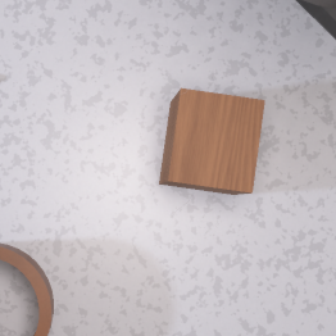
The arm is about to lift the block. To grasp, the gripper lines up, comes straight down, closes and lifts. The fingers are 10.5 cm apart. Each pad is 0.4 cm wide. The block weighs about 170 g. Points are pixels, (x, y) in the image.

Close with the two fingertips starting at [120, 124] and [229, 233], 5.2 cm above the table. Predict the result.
It slips out as the fingers close.
